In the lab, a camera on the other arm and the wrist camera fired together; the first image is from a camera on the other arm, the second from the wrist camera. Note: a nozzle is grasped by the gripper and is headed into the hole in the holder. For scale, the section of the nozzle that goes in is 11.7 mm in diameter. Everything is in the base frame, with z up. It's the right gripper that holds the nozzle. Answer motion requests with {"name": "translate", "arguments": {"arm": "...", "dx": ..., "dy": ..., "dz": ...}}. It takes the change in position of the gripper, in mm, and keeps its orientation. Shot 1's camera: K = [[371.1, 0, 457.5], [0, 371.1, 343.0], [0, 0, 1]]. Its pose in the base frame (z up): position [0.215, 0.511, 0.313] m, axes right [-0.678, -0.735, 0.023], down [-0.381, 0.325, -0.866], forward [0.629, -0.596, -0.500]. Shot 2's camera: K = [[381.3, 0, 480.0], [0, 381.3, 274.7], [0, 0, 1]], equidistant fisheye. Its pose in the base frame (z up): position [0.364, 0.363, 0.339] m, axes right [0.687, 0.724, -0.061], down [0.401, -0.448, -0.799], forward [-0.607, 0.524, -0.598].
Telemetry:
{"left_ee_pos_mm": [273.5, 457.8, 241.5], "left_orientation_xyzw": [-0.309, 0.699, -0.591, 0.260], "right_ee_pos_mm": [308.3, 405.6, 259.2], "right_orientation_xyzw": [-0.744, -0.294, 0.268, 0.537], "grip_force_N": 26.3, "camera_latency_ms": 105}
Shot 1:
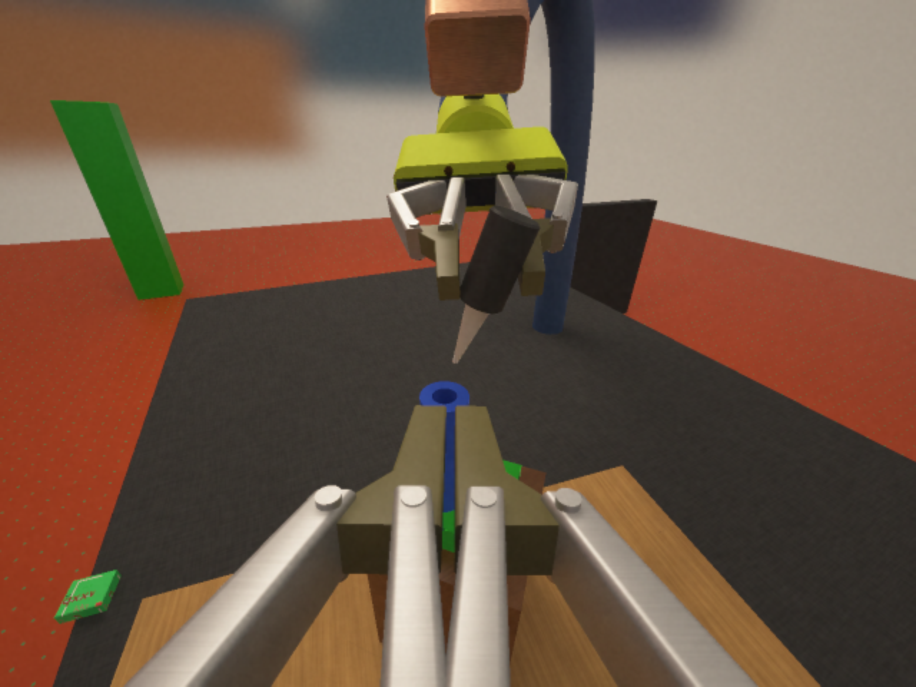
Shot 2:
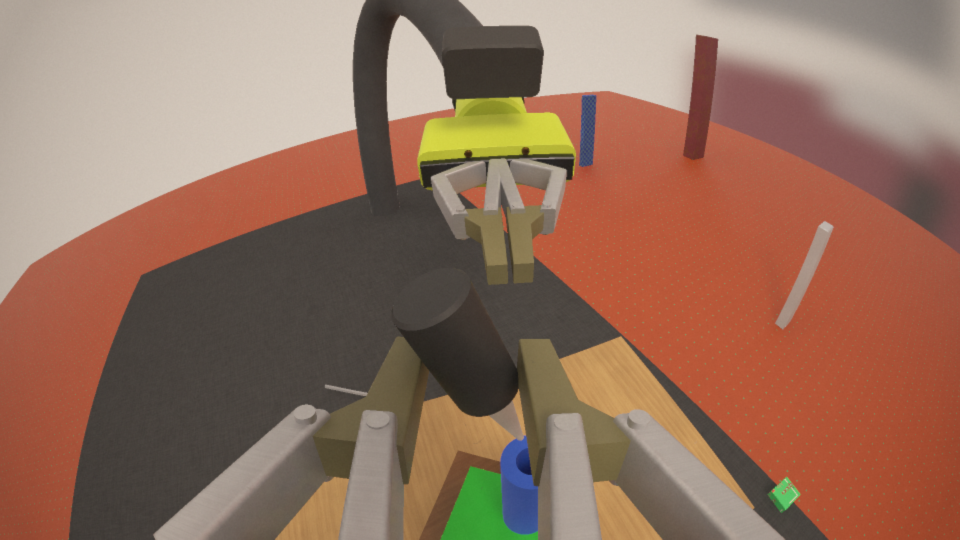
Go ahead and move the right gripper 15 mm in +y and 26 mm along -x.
{"name": "translate", "arguments": {"arm": "right", "dx": -26.0, "dy": 15.0, "dz": 0.0}}
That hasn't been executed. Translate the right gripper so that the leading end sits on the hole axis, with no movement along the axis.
{"name": "translate", "arguments": {"arm": "right", "dx": 3.4, "dy": 3.3, "dz": 0.0}}
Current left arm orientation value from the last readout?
[-0.309, 0.699, -0.591, 0.260]
